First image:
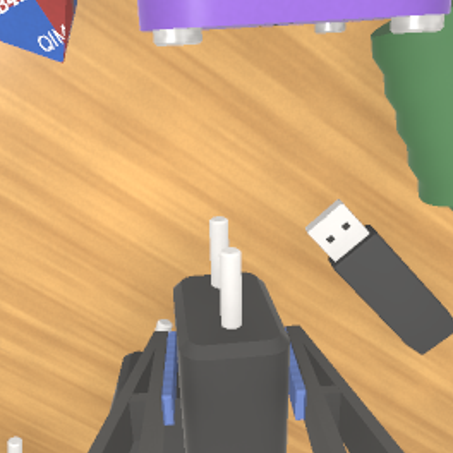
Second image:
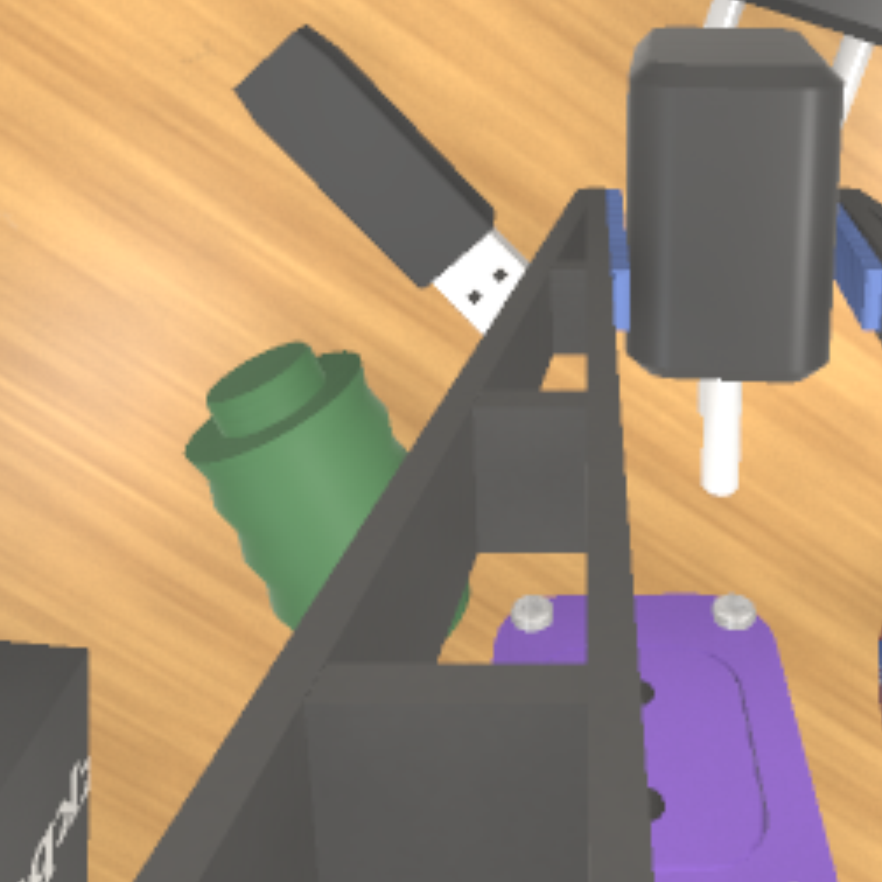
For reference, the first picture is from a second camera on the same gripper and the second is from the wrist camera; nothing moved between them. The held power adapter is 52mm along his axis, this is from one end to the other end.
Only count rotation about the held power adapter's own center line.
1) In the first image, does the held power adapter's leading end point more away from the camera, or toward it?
toward
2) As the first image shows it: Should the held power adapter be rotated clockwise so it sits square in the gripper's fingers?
yes
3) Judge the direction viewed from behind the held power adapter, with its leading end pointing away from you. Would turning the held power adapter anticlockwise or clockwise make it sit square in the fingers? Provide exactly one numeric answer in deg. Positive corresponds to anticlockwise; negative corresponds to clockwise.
4.6
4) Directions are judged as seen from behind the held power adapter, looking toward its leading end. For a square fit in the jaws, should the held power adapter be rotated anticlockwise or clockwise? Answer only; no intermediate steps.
anticlockwise
